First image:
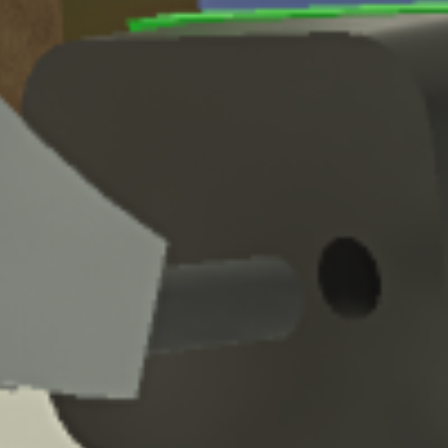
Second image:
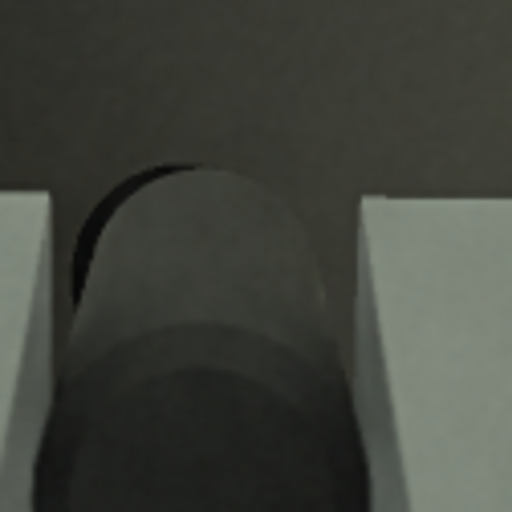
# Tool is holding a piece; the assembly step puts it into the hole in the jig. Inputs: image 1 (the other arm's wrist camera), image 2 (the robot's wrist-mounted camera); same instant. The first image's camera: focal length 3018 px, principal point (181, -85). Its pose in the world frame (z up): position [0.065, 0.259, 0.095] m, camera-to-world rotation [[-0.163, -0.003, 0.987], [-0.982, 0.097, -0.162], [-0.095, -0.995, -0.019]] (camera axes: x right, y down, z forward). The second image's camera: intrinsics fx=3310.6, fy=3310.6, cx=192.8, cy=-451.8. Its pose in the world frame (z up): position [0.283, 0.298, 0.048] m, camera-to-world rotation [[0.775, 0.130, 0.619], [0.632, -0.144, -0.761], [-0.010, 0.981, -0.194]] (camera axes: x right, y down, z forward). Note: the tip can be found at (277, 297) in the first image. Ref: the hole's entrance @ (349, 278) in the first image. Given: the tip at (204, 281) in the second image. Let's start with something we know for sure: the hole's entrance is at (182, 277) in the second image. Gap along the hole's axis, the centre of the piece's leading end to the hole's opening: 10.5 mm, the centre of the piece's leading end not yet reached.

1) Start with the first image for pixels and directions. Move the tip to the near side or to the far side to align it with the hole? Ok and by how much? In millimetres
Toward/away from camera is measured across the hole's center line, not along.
0.0 mm
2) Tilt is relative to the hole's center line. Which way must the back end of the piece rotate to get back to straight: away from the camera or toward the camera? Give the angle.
Away from the camera, 6°
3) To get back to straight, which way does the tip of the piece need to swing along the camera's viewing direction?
Toward the camera
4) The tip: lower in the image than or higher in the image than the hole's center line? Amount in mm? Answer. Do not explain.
lower, 0.1 mm
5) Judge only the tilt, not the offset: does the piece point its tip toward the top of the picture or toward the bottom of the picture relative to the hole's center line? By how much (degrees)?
down, 5 degrees
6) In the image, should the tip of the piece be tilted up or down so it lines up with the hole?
up
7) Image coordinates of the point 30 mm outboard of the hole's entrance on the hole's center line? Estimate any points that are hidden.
(136, 331)
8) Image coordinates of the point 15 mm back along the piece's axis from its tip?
(177, 308)
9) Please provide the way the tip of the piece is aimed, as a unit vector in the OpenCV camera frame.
[0.66, 0.02, 0.75]
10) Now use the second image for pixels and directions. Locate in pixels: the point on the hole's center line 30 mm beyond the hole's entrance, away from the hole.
(256, 300)
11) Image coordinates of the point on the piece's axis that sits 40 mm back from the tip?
(201, 496)
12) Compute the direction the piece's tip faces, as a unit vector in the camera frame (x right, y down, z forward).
[0.00, 0.09, 1.00]
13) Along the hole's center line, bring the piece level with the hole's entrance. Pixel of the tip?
(182, 274)
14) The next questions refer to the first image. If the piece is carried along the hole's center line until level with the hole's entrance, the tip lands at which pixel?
(349, 279)
